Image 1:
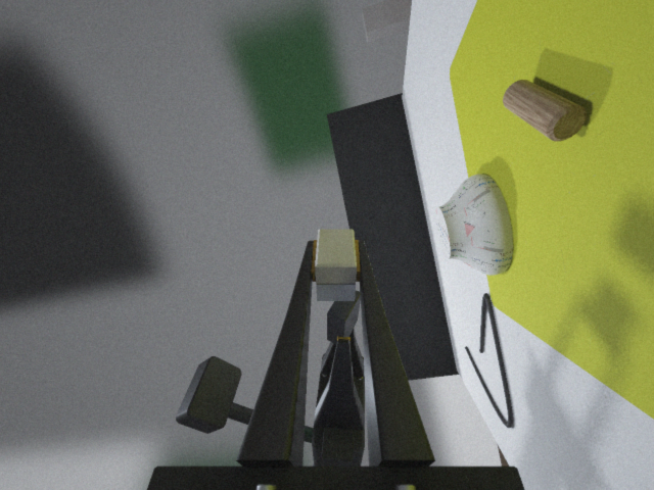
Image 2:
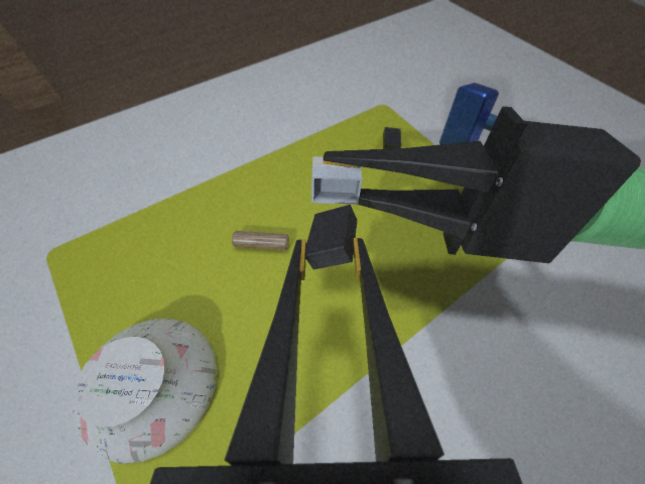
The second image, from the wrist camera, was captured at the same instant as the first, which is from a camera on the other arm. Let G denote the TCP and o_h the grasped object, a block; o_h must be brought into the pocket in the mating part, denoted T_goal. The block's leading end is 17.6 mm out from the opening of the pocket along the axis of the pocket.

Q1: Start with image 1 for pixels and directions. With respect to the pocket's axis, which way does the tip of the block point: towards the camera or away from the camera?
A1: towards

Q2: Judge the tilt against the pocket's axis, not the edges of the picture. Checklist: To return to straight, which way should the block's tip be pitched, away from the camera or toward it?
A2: The tip should be pitched 9° away from the camera.

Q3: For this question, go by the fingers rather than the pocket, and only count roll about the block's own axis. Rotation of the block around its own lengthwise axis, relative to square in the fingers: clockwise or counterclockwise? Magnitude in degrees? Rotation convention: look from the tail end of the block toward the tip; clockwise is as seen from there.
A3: counterclockwise, 23 degrees

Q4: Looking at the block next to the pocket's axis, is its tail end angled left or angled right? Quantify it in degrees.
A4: left, 1 degree

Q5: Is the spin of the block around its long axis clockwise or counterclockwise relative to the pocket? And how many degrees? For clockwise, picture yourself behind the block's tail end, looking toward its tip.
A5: counterclockwise, 28 degrees
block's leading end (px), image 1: (344, 302)
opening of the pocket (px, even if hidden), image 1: (335, 280)
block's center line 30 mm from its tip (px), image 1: (342, 326)
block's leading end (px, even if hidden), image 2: (336, 216)
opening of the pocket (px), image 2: (336, 191)
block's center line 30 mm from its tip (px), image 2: (328, 252)
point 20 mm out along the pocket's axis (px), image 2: (337, 211)
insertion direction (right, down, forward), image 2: [-0.02, -0.72, 0.69]
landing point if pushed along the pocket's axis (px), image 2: (335, 198)
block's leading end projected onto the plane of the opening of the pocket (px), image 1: (345, 280)
